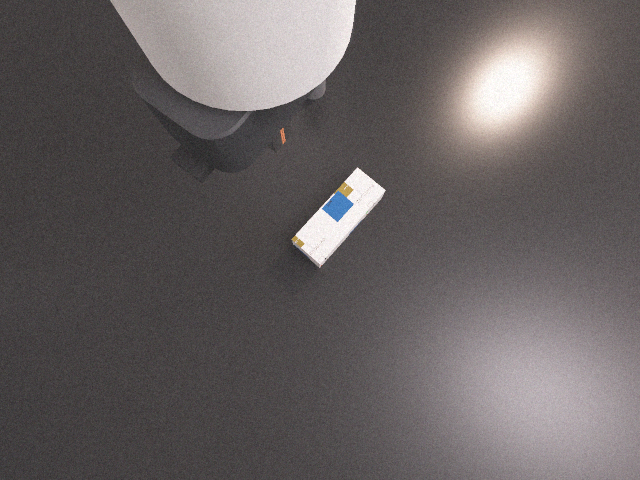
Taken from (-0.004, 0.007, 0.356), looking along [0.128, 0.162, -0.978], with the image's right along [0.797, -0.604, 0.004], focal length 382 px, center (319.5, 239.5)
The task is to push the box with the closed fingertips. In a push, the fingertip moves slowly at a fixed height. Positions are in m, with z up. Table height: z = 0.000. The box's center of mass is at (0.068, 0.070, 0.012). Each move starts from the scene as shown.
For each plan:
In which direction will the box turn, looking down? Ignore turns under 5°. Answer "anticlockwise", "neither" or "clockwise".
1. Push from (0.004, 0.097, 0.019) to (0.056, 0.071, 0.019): anticlockwise
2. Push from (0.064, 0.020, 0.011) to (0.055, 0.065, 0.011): clockwise
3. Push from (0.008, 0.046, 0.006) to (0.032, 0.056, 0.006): neither
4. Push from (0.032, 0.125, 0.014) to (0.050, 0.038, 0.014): anticlockwise
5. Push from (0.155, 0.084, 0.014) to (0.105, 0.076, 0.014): neither
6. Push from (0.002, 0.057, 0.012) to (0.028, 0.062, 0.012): neither
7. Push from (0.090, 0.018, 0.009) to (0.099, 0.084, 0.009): anticlockwise
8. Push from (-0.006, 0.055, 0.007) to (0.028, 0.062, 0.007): neither
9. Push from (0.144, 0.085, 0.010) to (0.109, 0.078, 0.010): neither
